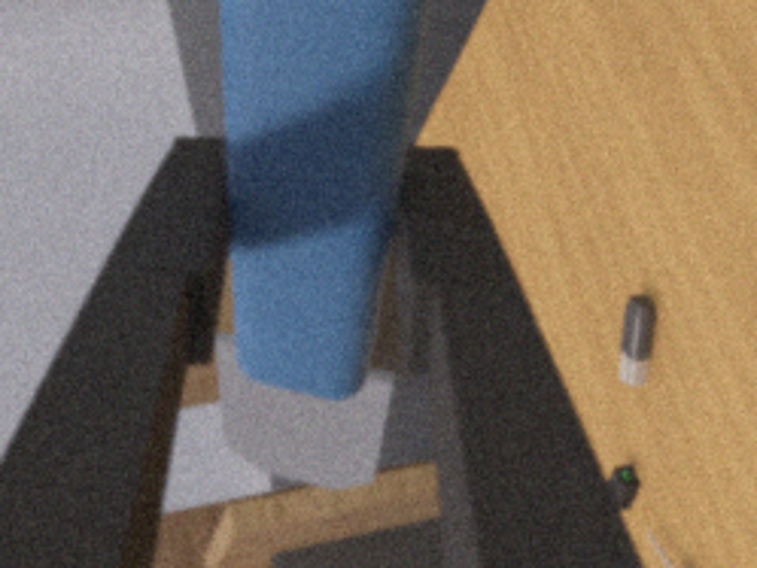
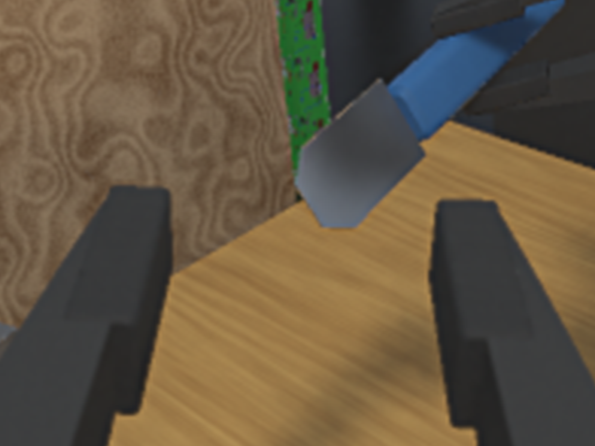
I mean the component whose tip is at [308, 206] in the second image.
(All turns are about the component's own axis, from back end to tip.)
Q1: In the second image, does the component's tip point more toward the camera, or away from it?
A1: Toward

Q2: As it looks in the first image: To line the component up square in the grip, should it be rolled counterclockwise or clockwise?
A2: Counterclockwise
